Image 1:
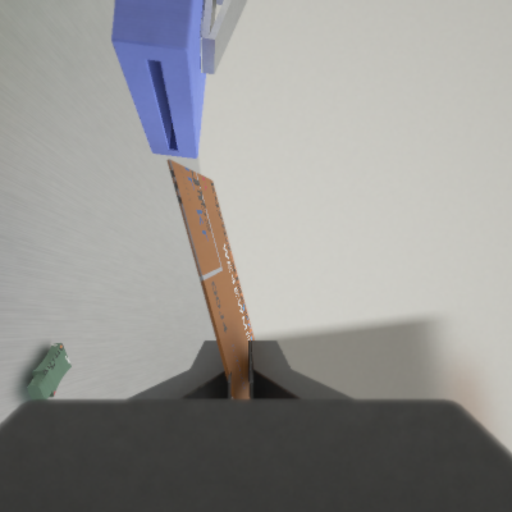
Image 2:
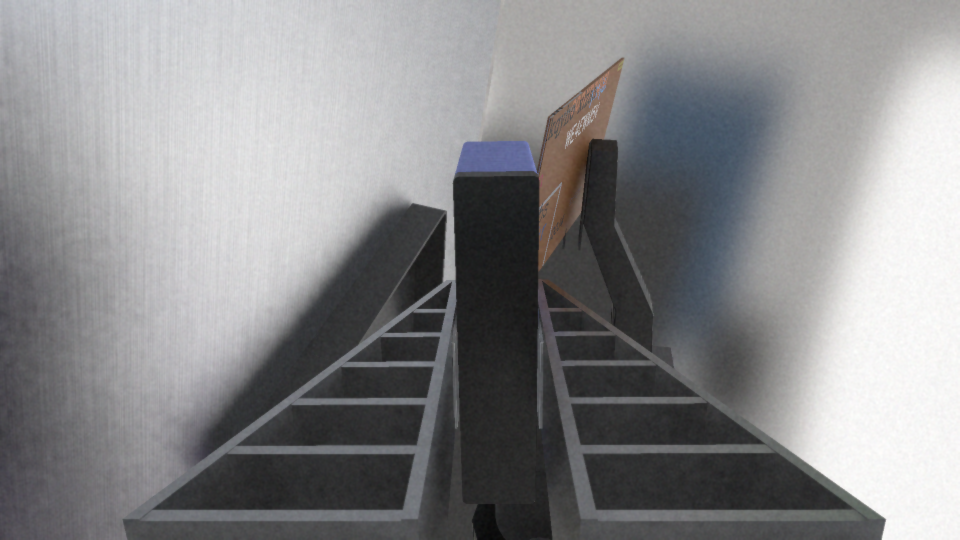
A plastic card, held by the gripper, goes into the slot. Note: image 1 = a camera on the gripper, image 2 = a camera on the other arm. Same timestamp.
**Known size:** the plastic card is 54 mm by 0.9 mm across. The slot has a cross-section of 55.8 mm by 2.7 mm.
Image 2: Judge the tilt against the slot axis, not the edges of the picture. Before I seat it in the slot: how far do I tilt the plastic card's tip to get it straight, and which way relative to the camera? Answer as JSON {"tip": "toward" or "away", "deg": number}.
{"tip": "toward", "deg": 5}

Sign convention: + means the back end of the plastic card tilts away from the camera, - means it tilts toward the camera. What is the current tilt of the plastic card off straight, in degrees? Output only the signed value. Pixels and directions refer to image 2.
-5

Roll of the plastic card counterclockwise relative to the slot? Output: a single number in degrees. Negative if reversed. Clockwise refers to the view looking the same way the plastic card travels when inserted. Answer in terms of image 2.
12

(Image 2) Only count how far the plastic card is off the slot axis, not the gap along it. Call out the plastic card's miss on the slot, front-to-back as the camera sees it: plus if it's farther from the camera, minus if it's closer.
-11.8 mm

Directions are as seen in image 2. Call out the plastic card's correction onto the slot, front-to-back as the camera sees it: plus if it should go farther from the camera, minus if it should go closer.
+11.8 mm

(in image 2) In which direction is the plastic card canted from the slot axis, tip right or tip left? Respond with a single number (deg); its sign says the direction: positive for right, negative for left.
-21

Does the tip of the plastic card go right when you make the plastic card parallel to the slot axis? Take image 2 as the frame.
yes

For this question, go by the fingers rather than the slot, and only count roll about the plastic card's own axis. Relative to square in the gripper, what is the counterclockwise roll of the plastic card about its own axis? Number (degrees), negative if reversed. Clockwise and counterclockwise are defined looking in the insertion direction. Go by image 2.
8

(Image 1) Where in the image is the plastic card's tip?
(194, 171)

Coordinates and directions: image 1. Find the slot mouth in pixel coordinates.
(165, 115)

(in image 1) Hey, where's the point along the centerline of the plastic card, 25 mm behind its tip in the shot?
(216, 257)

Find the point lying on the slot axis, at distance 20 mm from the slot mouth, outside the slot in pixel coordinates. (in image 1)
(157, 192)

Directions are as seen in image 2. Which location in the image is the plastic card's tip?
(528, 220)

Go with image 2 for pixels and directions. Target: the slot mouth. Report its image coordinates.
(496, 281)

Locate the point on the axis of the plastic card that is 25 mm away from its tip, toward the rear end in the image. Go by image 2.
(556, 188)

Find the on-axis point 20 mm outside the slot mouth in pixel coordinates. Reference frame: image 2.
(496, 255)

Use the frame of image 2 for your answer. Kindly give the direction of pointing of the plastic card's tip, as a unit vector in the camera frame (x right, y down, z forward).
[-0.37, 0.42, -0.83]

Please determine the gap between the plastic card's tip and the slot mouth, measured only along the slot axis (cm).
1.01

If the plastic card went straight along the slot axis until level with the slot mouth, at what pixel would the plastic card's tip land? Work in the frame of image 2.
(530, 232)

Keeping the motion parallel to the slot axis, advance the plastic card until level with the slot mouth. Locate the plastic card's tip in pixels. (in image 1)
(197, 136)

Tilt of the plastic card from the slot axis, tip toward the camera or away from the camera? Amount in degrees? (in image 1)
5° toward

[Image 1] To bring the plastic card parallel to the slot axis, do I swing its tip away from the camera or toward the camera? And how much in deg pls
5° away

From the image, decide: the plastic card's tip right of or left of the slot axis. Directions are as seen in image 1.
right

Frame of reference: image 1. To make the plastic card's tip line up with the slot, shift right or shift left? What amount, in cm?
0.91 cm left
